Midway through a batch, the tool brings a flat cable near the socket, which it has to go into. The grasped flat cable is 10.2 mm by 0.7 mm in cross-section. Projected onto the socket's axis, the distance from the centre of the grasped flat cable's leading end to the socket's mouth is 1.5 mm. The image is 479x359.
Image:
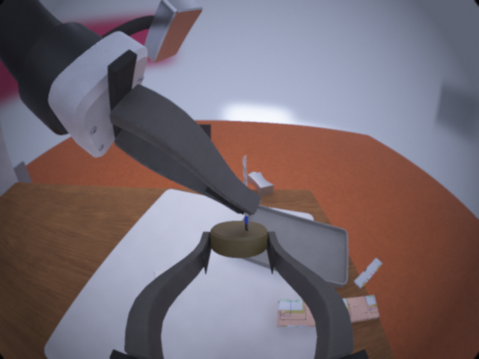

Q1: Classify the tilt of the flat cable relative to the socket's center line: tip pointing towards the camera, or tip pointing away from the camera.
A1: Towards
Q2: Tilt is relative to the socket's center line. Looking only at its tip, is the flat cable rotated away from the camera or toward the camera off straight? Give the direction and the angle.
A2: Toward the camera, 13°
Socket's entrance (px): (246, 228)
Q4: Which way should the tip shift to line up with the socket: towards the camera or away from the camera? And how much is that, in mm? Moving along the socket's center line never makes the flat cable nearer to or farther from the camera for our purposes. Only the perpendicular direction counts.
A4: Unclear from this view: probably between 1.0 mm towards and 10.0 mm away. I'd look again from closer, or from another side.
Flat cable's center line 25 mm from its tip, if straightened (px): (246, 197)
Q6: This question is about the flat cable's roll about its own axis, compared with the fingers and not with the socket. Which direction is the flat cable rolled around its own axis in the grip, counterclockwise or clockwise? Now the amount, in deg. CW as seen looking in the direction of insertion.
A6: Can't tell exactly from this view: probably between 40° clockwise and 3° clockwise. I'd look again from closer, or from another side.
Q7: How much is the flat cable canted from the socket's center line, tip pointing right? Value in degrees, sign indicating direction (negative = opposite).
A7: 2
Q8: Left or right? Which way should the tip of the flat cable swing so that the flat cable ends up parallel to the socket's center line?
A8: Left
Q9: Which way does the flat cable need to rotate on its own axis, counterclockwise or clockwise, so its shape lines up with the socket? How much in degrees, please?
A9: Can't tell exactly from this view: probably between 29° clockwise and 8° counterclockwise. A closer look or another angle would help.
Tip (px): (246, 228)
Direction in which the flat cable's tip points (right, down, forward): [0.03, 0.99, -0.16]
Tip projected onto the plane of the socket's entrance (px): (246, 230)
